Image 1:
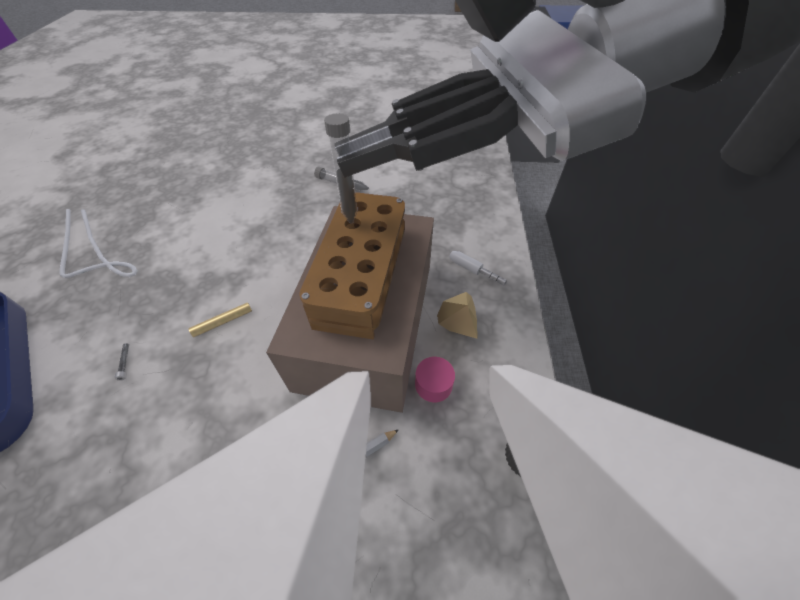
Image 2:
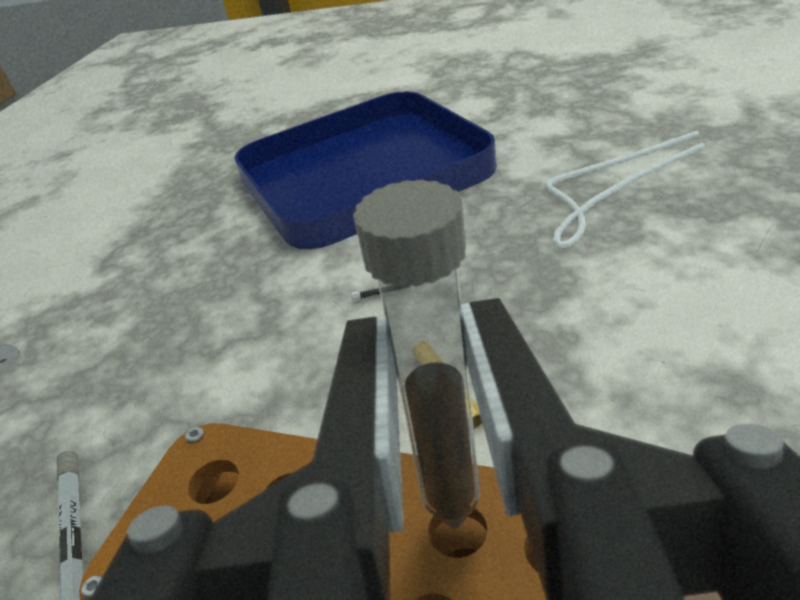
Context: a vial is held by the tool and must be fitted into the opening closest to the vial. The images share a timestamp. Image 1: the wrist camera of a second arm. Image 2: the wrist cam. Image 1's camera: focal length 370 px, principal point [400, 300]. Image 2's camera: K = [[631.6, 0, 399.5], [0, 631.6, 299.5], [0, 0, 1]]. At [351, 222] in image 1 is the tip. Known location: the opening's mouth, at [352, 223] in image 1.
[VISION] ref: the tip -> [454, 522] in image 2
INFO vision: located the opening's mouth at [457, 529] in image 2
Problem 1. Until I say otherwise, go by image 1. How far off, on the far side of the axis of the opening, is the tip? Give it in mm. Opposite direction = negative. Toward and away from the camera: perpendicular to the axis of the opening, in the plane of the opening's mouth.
-0.3
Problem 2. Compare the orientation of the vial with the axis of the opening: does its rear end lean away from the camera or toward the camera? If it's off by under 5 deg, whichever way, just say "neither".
neither
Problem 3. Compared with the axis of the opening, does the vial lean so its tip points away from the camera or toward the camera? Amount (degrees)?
Toward, 1 deg
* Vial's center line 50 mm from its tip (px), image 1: [342, 162]
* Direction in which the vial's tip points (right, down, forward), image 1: [0.01, 0.63, 0.78]
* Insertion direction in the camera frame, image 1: [0.01, 0.61, 0.79]
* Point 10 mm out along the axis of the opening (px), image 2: [452, 503]
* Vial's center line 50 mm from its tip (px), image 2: [429, 356]
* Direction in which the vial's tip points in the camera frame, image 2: [0.14, 0.77, 0.63]
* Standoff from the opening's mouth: 1.4 mm
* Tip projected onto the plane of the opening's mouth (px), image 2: [455, 525]
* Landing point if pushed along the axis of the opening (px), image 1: [351, 223]
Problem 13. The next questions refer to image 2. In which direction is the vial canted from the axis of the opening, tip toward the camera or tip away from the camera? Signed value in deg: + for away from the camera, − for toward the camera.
0
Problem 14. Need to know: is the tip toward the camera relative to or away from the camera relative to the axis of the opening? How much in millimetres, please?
Away, 1.0 mm
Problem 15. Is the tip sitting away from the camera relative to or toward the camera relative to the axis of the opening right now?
Away
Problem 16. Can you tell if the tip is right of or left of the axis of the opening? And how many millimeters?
Left, 0.3 mm
